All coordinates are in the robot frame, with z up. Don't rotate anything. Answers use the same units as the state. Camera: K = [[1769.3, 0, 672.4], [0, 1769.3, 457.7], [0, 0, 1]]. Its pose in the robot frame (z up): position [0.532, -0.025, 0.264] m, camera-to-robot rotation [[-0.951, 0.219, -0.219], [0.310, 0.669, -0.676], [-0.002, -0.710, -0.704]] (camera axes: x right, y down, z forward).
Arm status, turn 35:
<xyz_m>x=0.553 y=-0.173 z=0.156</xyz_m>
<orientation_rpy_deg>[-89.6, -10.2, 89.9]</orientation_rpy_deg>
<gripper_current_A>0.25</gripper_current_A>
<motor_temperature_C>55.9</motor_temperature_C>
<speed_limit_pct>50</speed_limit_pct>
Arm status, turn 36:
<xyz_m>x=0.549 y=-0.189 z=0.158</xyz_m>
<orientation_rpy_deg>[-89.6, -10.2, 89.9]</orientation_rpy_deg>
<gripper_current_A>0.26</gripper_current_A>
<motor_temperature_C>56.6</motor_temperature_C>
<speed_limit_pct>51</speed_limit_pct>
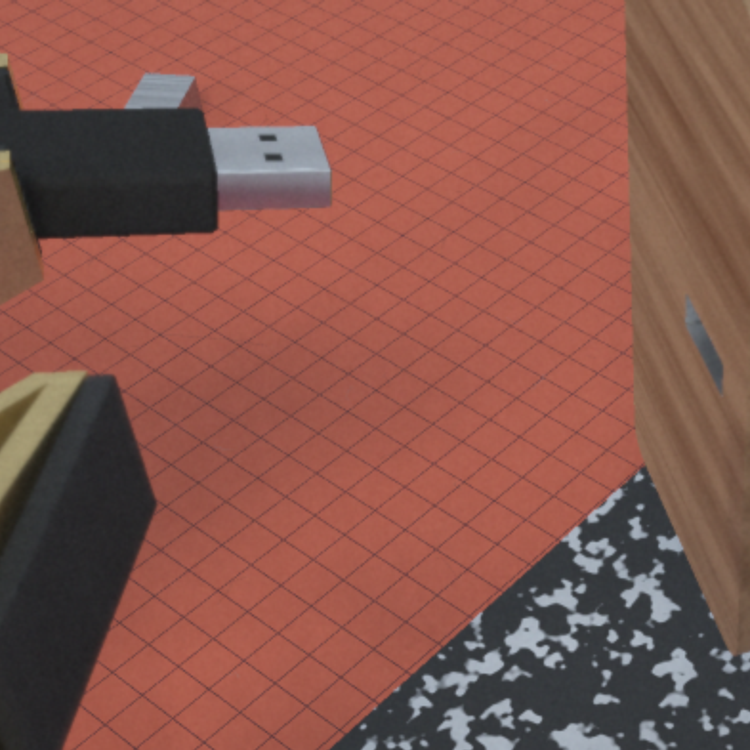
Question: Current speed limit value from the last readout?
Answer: 51%
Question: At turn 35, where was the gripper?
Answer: x=0.553 y=-0.173 z=0.156
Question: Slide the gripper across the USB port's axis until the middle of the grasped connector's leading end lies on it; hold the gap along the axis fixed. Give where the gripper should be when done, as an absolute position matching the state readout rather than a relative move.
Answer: x=0.549 y=-0.160 z=0.147
